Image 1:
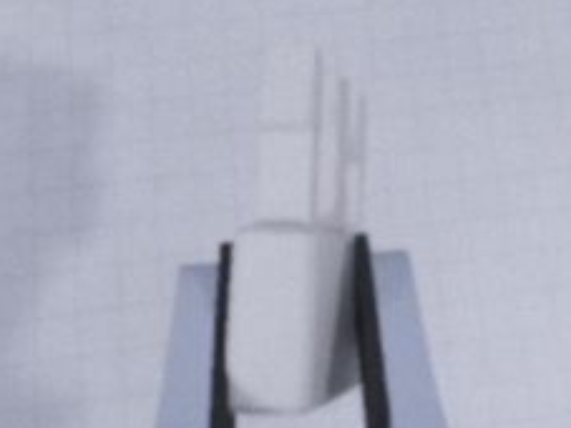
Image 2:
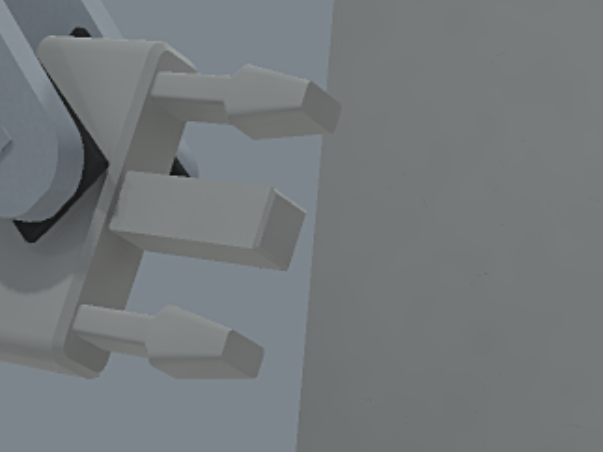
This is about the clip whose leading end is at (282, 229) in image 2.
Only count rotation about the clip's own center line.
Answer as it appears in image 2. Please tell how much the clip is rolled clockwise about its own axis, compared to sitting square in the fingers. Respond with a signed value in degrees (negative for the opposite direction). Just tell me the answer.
15

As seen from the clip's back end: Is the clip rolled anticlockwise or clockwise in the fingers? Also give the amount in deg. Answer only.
Anticlockwise, 15 degrees
